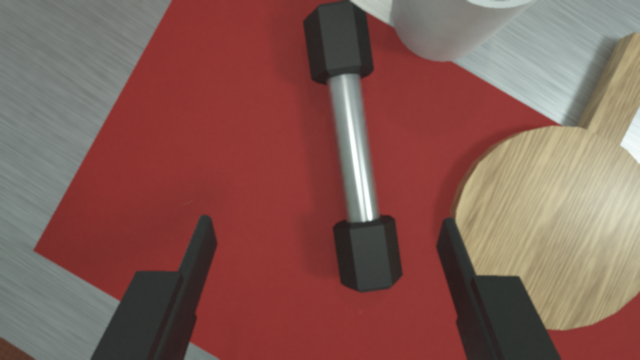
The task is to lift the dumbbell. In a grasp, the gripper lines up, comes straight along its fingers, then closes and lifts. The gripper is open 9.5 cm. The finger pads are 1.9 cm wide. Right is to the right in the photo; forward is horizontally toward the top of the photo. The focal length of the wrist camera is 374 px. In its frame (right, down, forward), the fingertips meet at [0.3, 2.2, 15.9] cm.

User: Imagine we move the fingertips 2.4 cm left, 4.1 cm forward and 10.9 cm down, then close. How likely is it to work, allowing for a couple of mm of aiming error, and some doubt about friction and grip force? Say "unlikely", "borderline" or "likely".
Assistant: unlikely

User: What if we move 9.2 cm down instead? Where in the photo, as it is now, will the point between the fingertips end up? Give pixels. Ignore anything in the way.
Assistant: [326, 208]

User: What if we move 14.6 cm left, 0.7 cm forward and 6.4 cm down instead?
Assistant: [83, 200]

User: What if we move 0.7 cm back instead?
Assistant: [326, 247]

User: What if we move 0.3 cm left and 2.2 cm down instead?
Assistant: [320, 223]

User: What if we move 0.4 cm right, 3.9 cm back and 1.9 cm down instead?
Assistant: [335, 304]

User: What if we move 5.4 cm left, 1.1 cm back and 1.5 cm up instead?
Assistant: [188, 264]

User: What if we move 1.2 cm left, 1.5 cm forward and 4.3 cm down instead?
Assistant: [304, 189]
